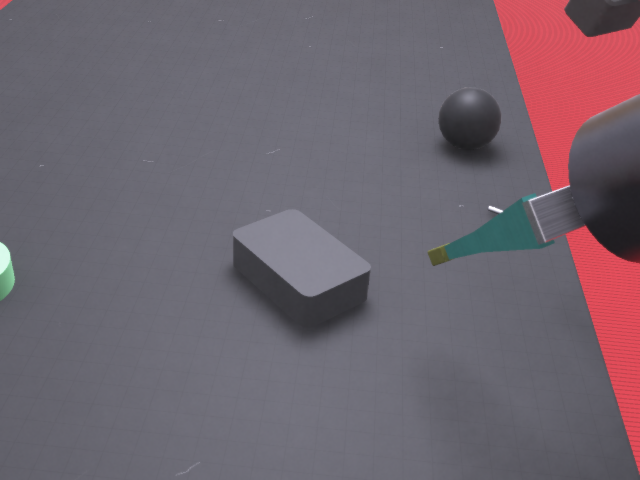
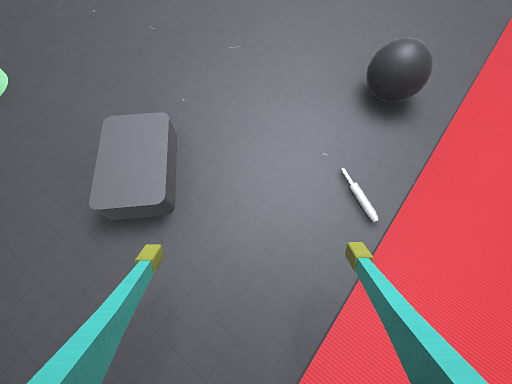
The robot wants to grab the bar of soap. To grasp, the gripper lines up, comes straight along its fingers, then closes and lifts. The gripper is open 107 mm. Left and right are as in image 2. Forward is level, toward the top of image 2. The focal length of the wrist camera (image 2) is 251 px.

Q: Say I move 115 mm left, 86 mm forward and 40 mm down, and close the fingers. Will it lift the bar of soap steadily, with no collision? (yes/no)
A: yes

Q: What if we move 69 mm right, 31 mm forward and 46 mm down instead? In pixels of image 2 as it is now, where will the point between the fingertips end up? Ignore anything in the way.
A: (340, 221)
